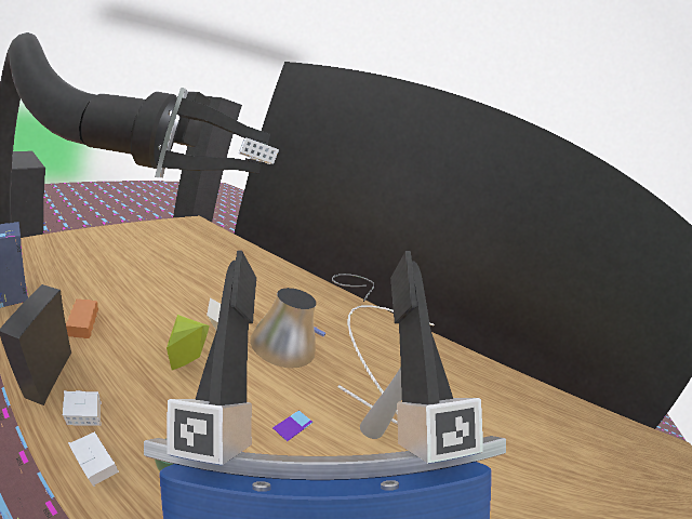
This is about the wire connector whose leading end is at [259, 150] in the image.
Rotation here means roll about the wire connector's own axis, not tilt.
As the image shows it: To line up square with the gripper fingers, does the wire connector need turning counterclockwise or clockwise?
Counterclockwise

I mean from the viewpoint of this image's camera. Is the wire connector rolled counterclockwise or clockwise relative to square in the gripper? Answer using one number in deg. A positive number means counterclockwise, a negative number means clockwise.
-4.3
